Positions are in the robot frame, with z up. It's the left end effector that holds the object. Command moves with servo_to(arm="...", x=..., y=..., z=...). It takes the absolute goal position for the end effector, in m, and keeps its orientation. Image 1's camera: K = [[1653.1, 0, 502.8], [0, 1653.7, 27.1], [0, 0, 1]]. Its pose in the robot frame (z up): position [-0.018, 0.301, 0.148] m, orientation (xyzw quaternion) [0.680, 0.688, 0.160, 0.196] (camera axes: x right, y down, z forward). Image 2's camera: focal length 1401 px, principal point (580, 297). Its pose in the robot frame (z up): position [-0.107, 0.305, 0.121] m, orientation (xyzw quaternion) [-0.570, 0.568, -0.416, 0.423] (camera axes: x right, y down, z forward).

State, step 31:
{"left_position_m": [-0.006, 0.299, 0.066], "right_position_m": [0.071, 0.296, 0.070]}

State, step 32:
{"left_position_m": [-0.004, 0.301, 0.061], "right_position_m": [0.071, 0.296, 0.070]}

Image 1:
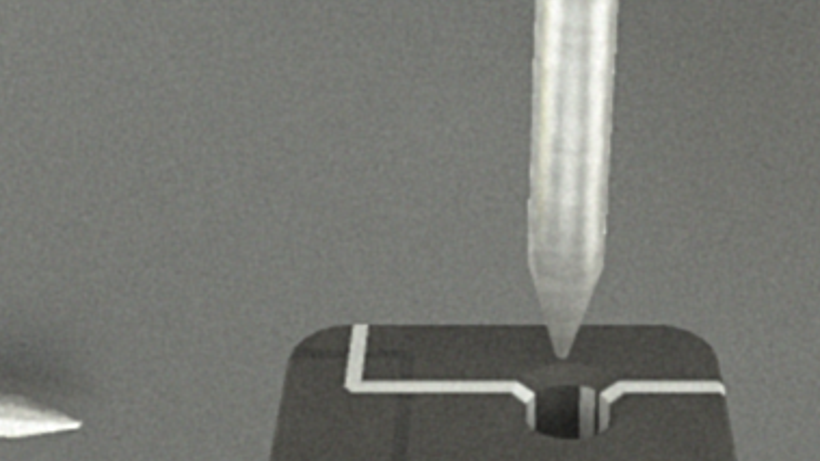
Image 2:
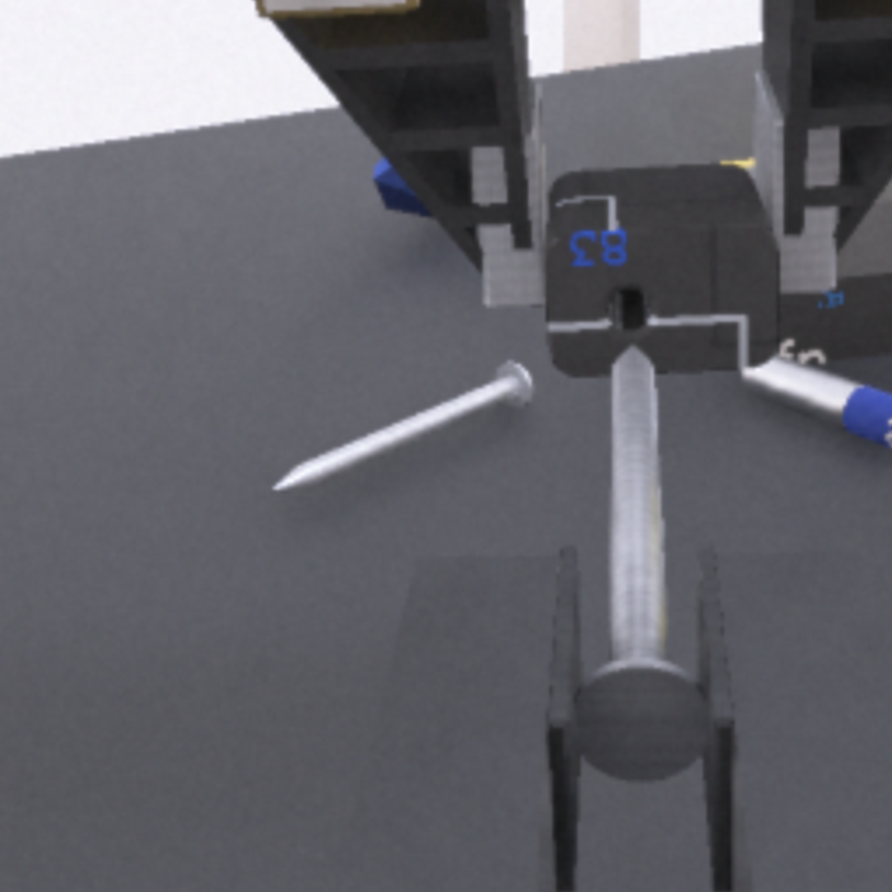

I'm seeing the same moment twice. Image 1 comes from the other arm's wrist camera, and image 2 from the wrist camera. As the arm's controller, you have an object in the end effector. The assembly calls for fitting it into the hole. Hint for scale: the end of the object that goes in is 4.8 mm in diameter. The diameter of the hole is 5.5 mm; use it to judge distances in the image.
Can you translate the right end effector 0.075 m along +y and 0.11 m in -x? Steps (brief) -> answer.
Now at [0.071, 0.296, 0.070]
Move by [-0.110, 0.075, 0.000]
x: 0.071 - 0.110 = -0.039
y: 0.296 + 0.075 = 0.371
z: 0.070 + 0.000 = 0.070
Final answer: servo_to(arm="right", x=-0.039, y=0.371, z=0.070)
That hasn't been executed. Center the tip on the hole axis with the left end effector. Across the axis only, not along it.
servo_to(arm="left", x=-0.004, y=0.302, z=0.065)
